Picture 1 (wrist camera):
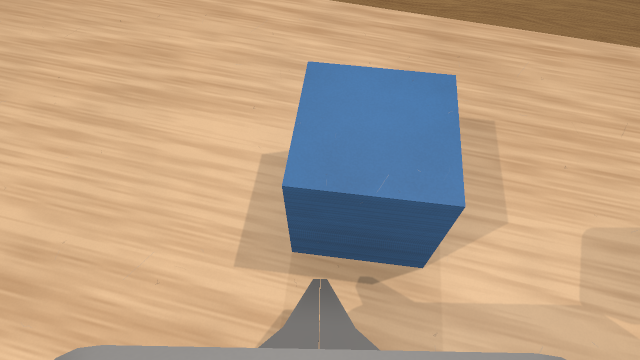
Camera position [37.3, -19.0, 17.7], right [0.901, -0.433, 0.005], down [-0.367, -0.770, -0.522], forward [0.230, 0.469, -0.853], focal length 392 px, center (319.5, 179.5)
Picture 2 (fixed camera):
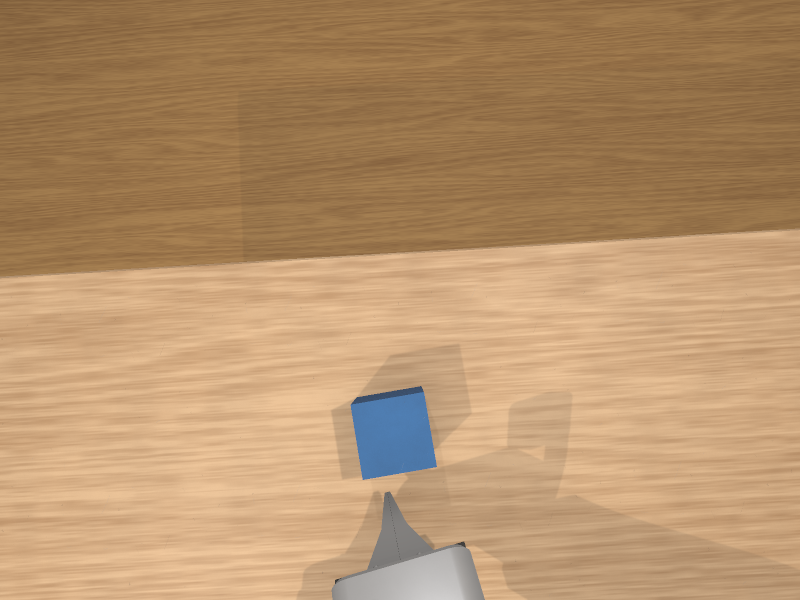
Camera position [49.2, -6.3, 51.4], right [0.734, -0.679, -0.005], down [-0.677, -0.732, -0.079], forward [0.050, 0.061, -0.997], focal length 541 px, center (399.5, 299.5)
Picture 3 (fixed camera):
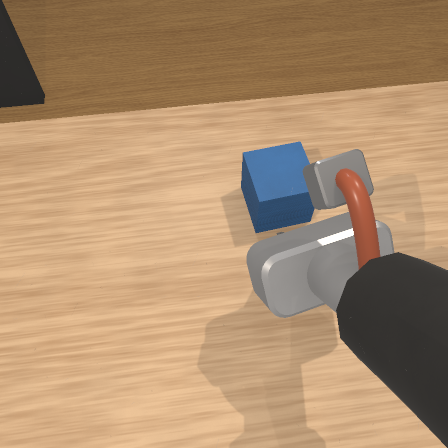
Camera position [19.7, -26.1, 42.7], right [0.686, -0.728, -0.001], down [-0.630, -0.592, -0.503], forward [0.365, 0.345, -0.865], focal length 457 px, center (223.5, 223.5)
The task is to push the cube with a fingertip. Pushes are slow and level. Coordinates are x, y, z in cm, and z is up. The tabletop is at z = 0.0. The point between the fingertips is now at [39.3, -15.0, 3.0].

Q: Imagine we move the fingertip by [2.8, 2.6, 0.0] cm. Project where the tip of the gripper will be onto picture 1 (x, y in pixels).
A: [353, 200]

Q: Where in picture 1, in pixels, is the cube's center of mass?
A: [368, 169]

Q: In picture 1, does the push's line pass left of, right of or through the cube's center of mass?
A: Through it

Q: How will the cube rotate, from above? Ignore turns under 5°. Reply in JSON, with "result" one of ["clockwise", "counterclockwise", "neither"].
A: {"result": "neither"}

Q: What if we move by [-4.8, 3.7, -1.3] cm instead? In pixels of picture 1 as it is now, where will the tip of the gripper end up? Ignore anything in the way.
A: [180, 261]
